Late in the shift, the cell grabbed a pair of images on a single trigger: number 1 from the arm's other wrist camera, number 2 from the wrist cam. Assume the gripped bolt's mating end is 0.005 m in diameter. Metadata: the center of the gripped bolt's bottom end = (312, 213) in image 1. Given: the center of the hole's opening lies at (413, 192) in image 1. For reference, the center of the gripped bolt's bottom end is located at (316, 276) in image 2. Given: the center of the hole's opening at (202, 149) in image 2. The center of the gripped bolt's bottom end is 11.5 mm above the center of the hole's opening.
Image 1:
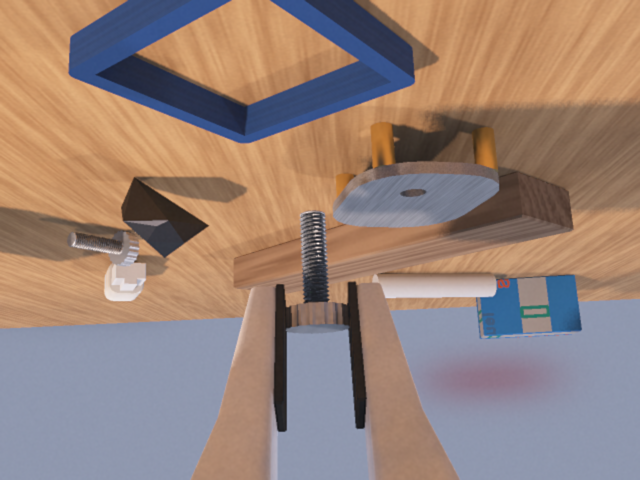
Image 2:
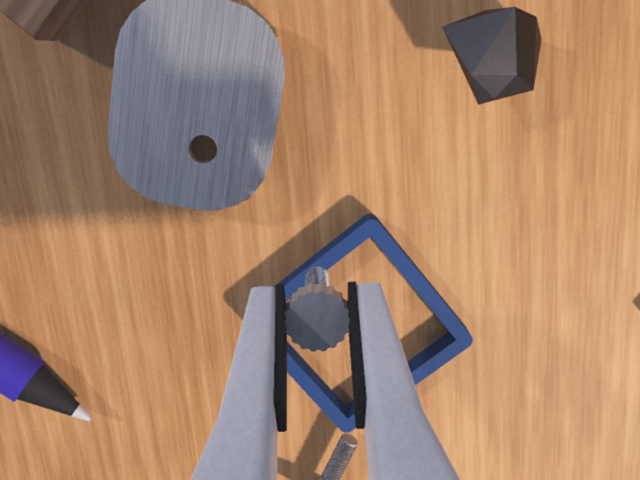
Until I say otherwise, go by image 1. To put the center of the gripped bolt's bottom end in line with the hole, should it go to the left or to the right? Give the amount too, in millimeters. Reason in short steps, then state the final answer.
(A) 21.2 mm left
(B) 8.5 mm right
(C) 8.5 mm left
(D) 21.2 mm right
Leading end at (312, 213), hole at (413, 192)
Gap along the axis ≈ 11.5 mm
Pushed straight in, it lands at (310, 157)
Its miss has a component of 99.8 px to the left
Scale that way ≈ 4.7 px/mm
Offset = 99.8 / 4.7 = 21.2 mm
Answer: D

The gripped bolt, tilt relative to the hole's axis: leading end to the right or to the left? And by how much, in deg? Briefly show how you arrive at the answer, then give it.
Leading end at (312, 213)
20 mm back along its center line: (317, 318)
If it were straight, that would be at (316, 319)
The difference has a component of 1.0 px to the right
At about 5.46 px/mm, that's 1.0 / 5.46 = 0.2 mm
Its back end leans asin(0.2 / 20) = 1° that way, so its leading end points to the left
Answer: 1° left

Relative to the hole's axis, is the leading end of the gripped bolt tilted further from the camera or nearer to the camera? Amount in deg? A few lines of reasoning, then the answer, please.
If it were straight, the gripped bolt would be seen about 74° from end-on
It's seen about 72° from end-on
Its back end leans 74 - 72 = 2° nearer to the camera, so its leading end points further from the camera
Answer: 2° further

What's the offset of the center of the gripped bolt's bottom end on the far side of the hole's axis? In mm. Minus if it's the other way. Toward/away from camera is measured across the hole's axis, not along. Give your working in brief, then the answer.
Image 1: leading end at (312, 213), hole at (413, 192)
Image 2: leading end at (316, 276), hole at (202, 149)
Let g be the gap along the axis, d the offset away from image 1's camera, and s the offset to the right in image 1
s ≈ -21.2 mm
In image 1 it looks 2.3 mm out along the axis: 0.96 g + 0.29 d + 0.02 s = 2.3
In image 2 it looks 35.1 mm across the axis (down is positive): -0.83 d - 0.56 s = 35.1
Solving: g = 11.3 mm, d = -28.0 mm
Answer: -28.0
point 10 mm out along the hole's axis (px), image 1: (416, 234)
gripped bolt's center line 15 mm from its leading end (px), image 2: (317, 306)
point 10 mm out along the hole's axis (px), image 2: (195, 156)
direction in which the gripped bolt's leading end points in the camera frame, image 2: [-0.01, -0.32, 0.95]
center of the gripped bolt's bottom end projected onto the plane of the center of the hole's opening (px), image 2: (316, 260)

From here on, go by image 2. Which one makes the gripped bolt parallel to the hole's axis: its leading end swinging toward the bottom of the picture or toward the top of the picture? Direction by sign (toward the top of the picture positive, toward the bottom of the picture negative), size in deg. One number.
-2

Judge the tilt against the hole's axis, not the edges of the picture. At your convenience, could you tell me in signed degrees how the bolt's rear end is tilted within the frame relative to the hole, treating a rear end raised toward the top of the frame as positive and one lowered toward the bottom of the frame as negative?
-2°
